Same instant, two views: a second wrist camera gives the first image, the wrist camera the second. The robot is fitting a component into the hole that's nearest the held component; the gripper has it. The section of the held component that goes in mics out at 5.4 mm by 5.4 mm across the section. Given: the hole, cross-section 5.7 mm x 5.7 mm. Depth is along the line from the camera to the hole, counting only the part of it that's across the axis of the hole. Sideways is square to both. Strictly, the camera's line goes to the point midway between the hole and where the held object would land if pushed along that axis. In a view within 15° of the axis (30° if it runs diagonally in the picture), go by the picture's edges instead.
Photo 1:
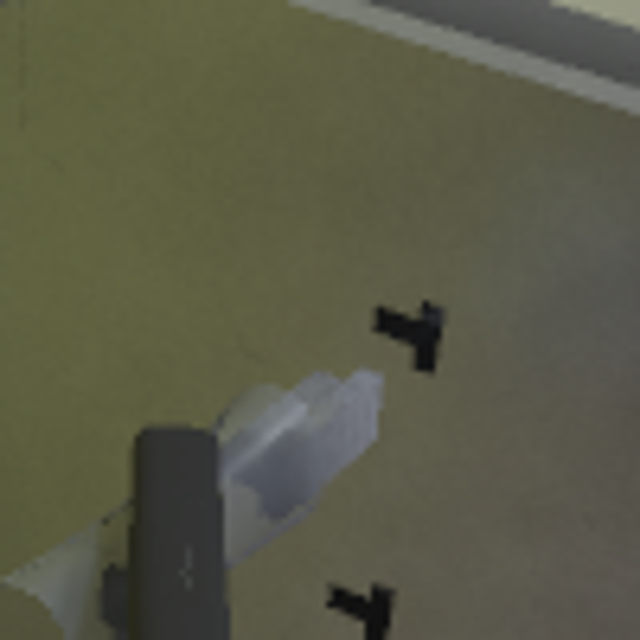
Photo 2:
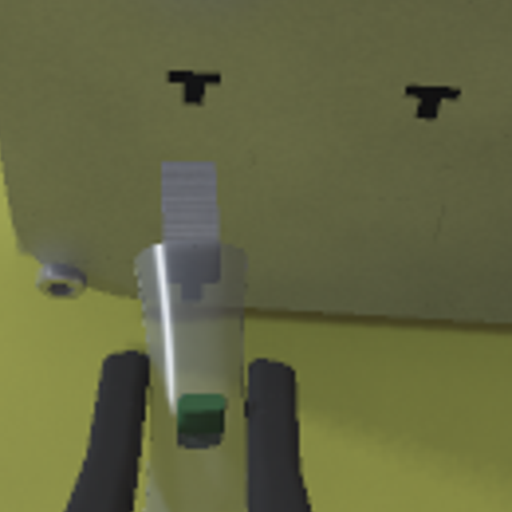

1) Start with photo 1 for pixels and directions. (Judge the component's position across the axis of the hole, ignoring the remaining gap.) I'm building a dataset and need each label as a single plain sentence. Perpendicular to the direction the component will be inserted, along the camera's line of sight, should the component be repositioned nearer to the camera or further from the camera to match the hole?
It should be repositioned further from the camera.
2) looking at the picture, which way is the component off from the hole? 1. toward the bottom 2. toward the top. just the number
1
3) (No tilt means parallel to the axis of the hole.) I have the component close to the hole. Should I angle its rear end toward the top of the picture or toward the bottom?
Top
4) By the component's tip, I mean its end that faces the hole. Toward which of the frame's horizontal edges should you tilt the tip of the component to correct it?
Toward the bottom edge
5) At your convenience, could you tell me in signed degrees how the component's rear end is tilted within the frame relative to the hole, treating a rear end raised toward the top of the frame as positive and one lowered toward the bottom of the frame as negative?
-3°
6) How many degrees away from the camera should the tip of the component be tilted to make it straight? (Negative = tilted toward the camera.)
5°
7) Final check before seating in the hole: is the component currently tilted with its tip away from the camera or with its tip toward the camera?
It is tilted with its tip 5° toward the camera.
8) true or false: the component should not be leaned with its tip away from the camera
false
